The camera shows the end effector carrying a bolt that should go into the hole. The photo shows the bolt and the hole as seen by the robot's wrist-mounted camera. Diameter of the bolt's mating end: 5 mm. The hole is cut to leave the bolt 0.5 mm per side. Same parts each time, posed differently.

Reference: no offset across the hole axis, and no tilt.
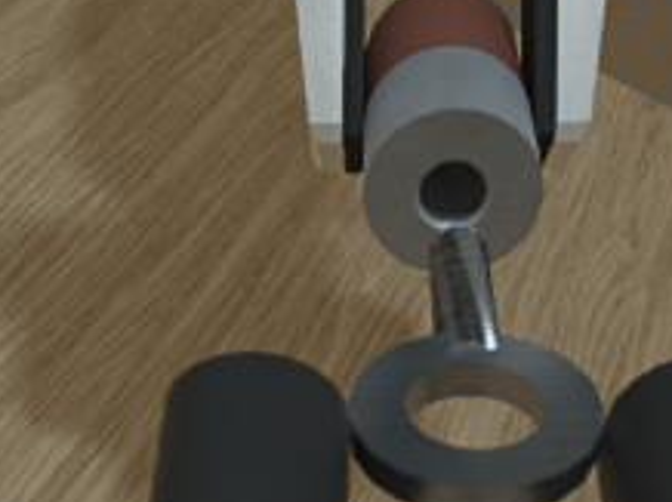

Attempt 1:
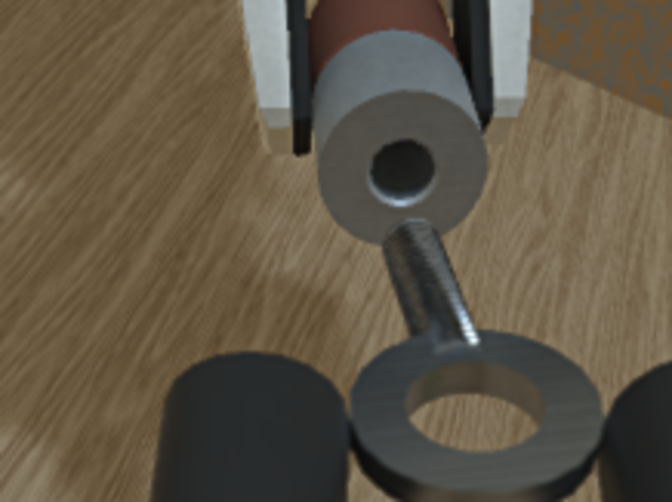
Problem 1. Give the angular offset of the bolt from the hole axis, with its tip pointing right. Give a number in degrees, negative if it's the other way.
-4.8
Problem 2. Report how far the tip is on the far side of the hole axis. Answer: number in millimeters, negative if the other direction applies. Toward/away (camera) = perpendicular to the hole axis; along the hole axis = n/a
-2.6
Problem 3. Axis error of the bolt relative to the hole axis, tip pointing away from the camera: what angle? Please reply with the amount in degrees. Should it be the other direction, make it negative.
-2.1
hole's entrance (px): (403, 172)
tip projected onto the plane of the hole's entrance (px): (391, 149)

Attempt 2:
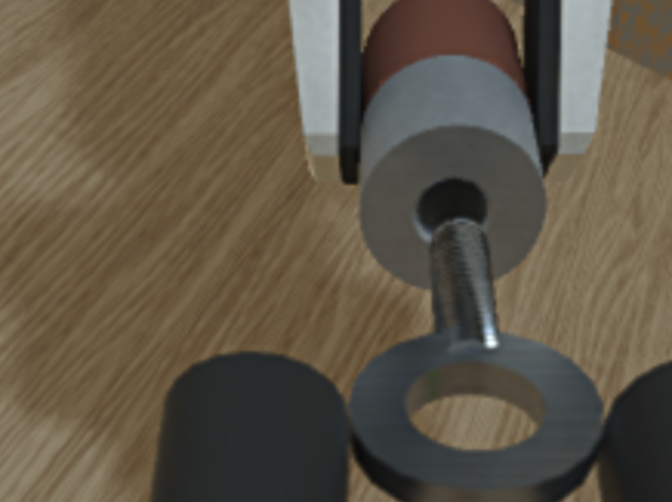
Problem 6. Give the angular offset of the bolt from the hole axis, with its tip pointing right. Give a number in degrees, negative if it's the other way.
0.0
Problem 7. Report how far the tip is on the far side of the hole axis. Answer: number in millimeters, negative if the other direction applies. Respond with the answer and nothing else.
0.2
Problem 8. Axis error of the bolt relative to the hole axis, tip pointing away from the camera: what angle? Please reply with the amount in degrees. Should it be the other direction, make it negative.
0.1
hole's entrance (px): (452, 213)
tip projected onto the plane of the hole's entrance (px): (455, 214)

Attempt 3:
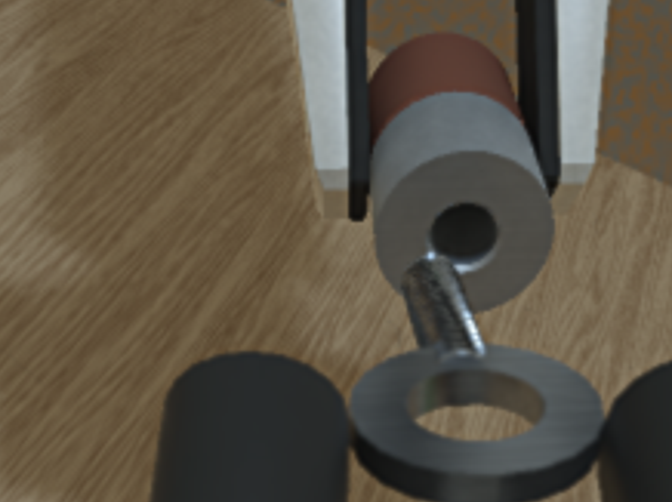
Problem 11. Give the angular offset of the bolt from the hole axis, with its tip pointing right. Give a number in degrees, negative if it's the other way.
-4.1
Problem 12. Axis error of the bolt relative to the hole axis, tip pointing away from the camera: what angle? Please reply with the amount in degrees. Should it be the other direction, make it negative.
3.2
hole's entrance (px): (464, 237)
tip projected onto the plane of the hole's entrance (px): (423, 241)

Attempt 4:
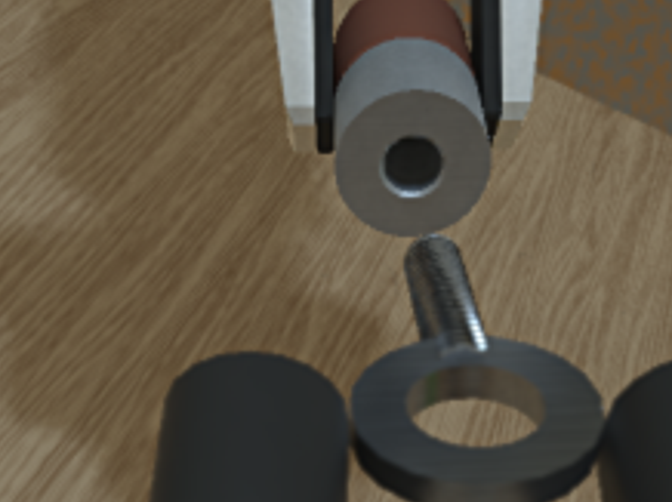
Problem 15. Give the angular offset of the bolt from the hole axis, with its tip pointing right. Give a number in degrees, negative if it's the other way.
-3.8
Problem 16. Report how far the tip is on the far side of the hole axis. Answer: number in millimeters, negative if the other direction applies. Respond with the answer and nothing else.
-4.5
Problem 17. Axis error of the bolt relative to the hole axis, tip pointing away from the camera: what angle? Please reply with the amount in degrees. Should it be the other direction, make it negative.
0.9
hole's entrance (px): (412, 166)
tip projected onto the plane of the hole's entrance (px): (414, 123)

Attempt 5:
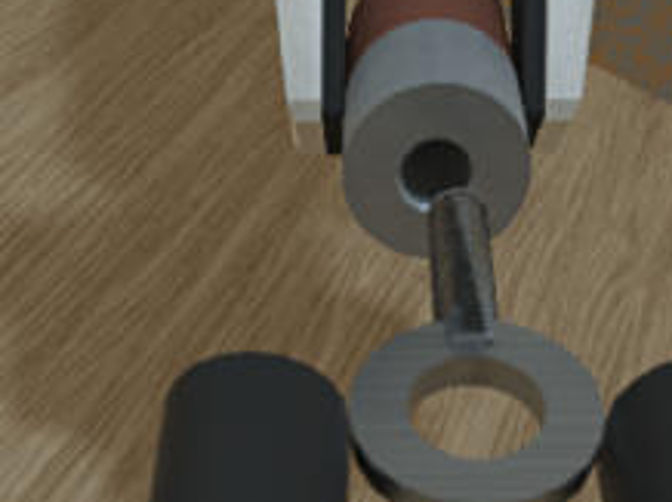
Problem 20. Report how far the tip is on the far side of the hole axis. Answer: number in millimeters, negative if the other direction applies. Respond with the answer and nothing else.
0.4
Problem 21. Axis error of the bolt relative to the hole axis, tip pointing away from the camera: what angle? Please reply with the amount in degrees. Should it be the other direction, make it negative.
-8.9
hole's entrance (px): (436, 175)
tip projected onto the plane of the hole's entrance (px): (453, 178)

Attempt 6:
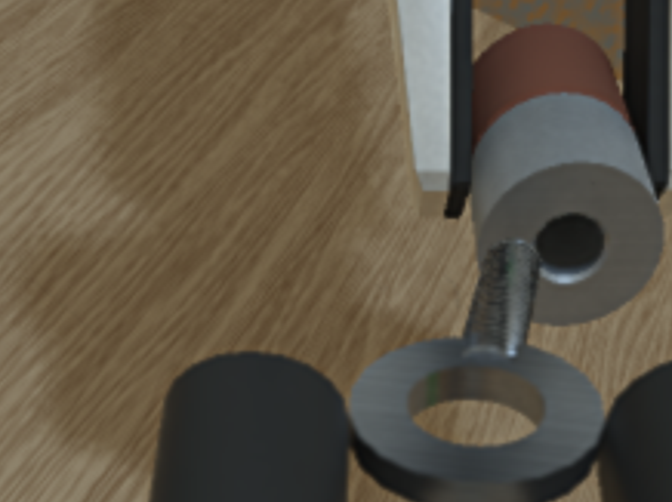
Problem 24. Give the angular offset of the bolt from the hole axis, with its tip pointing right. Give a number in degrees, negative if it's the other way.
10.4
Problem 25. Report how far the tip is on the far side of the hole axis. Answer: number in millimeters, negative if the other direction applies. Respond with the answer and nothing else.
-2.2
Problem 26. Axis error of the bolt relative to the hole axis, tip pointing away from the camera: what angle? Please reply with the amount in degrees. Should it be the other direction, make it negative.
5.7
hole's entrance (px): (569, 248)
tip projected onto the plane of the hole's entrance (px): (508, 239)

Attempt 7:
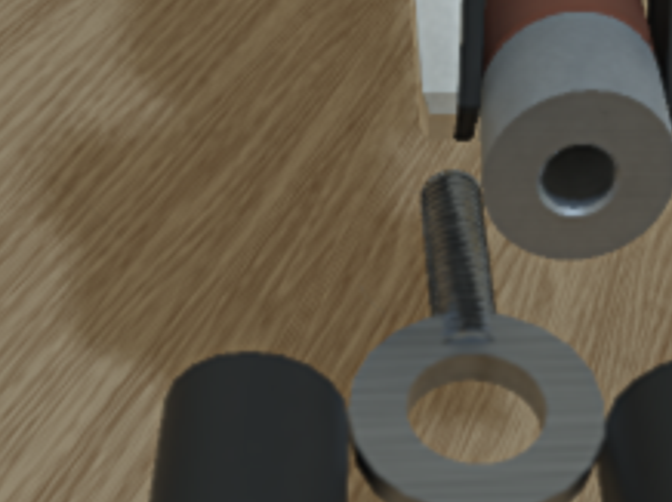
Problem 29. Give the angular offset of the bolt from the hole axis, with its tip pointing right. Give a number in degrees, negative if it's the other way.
-3.1
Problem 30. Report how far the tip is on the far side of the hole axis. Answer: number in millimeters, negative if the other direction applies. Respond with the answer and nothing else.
-3.3
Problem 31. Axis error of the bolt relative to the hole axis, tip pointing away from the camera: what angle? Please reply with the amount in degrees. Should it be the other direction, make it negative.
-9.6
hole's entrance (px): (578, 180)
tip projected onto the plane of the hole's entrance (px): (450, 159)
